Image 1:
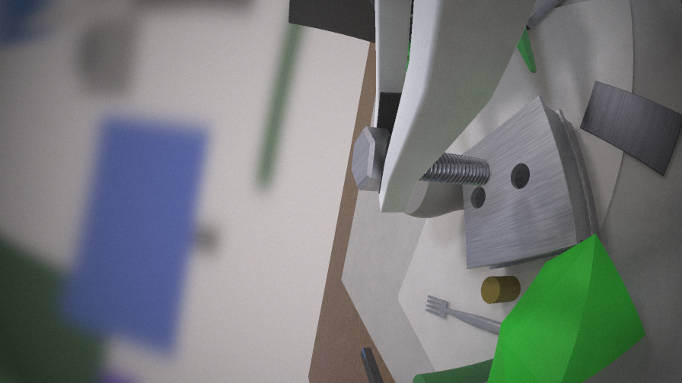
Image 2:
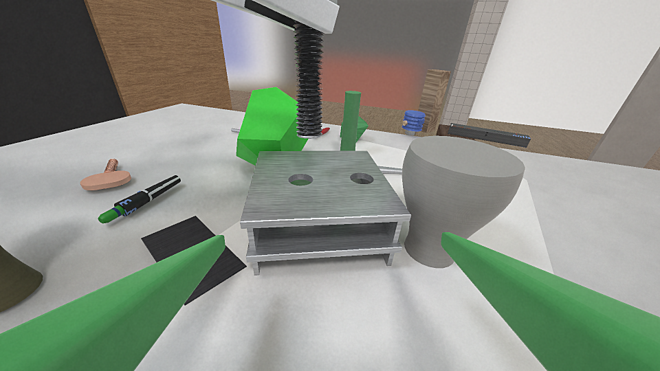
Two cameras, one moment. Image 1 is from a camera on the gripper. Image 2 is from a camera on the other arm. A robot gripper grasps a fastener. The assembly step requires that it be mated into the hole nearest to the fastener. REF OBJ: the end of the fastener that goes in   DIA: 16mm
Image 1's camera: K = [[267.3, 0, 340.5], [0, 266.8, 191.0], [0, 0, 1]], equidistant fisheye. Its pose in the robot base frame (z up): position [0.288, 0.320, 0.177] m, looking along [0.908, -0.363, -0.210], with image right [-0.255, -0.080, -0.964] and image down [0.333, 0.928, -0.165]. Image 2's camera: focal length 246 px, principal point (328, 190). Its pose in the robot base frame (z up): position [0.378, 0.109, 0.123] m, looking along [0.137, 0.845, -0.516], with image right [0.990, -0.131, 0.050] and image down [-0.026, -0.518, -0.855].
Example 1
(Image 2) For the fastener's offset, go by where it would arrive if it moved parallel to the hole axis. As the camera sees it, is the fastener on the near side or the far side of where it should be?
the far side
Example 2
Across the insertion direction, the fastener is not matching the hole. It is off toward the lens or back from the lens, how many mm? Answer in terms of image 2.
Back from the lens, 2 mm.
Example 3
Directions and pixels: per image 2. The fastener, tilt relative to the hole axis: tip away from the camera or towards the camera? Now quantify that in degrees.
Towards, 6.7°
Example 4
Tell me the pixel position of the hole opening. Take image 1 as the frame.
(519, 176)
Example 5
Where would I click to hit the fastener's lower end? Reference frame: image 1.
(482, 172)
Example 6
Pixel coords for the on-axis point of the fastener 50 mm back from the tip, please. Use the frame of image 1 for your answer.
(407, 163)
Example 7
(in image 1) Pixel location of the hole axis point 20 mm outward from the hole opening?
(499, 169)
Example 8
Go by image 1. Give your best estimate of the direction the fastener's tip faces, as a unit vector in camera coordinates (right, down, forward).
[0.96, 0.06, 0.26]
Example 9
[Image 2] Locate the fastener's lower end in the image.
(309, 135)
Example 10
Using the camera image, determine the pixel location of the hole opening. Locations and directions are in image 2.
(300, 179)
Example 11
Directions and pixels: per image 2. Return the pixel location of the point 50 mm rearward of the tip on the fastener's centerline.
(308, 40)
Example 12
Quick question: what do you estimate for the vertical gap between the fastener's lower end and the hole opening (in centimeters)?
2.9 cm
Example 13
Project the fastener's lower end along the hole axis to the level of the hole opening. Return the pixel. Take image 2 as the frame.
(309, 177)
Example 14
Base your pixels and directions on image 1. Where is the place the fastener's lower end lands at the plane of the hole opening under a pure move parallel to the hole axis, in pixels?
(514, 182)
